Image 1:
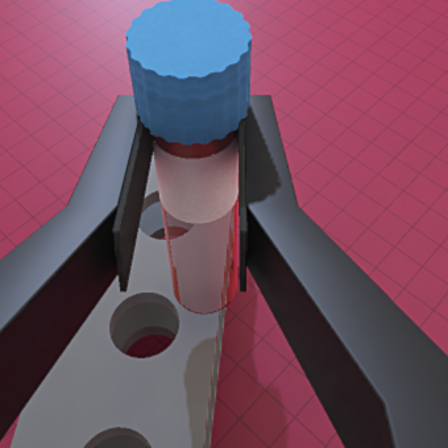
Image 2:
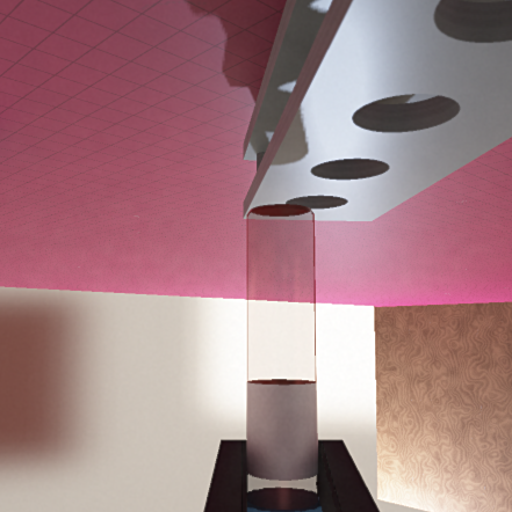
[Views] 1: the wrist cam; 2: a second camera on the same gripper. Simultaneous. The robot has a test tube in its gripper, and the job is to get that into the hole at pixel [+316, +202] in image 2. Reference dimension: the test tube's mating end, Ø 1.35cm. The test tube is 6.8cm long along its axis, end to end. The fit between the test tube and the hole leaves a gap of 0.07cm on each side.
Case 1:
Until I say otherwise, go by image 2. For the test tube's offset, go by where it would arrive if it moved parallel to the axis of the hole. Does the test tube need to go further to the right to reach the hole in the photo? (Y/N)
Y
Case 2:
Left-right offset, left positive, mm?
7.8 mm
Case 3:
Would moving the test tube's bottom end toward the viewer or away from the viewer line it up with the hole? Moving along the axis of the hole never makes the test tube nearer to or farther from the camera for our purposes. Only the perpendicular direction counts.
away
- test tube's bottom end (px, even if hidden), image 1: x=205, y=286
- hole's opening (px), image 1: x=166, y=213
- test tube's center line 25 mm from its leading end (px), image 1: x=200, y=218
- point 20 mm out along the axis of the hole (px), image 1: x=159, y=161
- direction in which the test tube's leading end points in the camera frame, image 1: [0.00, 0.68, 0.74]
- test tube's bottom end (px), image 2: x=280, y=210
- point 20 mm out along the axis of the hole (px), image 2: x=317, y=285
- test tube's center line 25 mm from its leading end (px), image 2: x=281, y=337
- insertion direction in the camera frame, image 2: [0.00, -0.99, 0.11]
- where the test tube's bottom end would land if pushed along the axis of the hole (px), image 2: x=280, y=176
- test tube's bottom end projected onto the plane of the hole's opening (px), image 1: x=206, y=301
